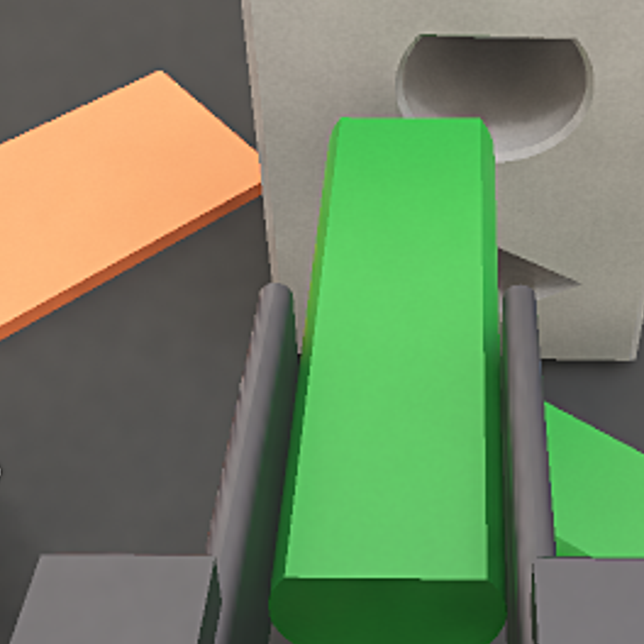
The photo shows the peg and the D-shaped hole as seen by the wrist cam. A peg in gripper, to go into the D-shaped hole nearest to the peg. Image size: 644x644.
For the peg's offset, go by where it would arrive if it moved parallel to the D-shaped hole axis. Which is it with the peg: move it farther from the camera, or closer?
Move it closer to the camera, 4.6 mm.
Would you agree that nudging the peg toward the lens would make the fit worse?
No
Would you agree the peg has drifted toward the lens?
No
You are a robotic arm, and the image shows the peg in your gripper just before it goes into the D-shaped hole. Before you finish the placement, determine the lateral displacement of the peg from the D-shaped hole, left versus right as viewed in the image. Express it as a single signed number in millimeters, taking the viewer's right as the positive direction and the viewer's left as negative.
-11.5 mm
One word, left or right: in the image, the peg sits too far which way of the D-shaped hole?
left
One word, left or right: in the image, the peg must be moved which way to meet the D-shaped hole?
right
